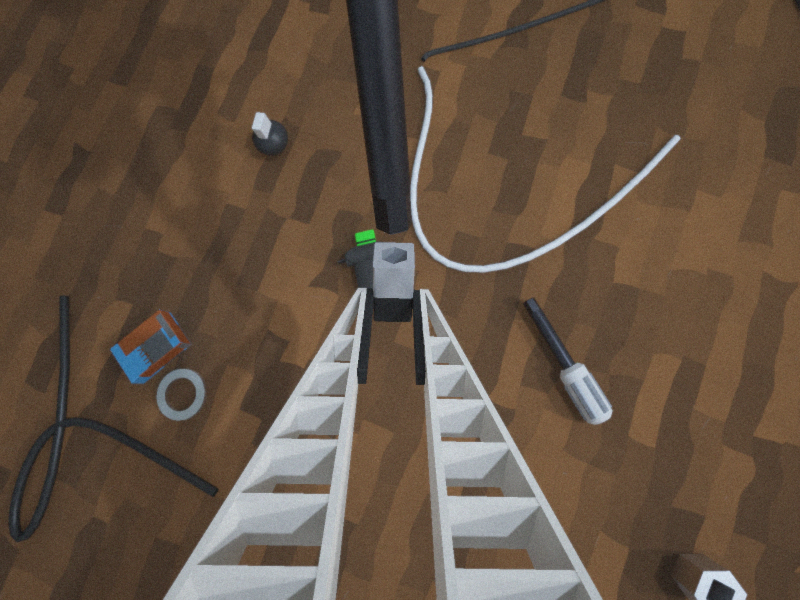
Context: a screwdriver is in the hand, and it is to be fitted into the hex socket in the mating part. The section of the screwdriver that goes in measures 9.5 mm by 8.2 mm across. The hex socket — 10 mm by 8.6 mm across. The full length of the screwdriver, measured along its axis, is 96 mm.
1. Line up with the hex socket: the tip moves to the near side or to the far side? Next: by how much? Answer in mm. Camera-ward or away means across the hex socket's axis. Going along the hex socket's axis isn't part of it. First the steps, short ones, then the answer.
Tip at (394, 226), hex socket at (394, 255)
Gap along the axis ≈ 25.5 mm
Pushed straight in, it lands at (392, 302)
Its miss has a component of 46.8 px to the near side
Scale that way ≈ 1.98 px/mm
Offset = 46.8 / 1.98 = 23.6 mm
Final answer: far side, 23.6 mm
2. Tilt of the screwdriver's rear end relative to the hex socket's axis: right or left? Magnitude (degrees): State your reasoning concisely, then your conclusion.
Tip at (394, 226)
30 mm back along its center line: (382, 103)
If it were straight, that would be at (397, 102)
The difference has a component of 15.1 px left
At about 4.77 px/mm, that's 15.1 / 4.77 = 3.2 mm
Its rear end leans asin(3.2 / 30) = 6° that way, so its tip points right
Final answer: left, 6°
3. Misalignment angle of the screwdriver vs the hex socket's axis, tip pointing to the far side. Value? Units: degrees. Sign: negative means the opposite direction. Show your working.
If it were straight, the screwdriver would be seen about 59° from end-on
It's seen about 59° from end-on
Its rear end leans 59 - 59 = 0°
Final answer: 0
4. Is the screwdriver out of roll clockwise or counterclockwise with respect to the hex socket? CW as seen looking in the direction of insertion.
clockwise
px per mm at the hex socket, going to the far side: 1.7
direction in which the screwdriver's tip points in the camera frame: [0.08, 0.75, 0.65]
